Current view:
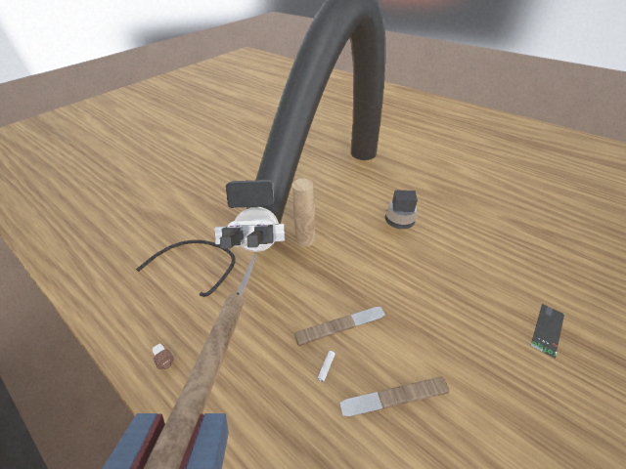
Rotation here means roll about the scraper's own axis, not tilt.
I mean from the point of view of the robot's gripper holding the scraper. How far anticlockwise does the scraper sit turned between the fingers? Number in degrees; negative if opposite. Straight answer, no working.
-19
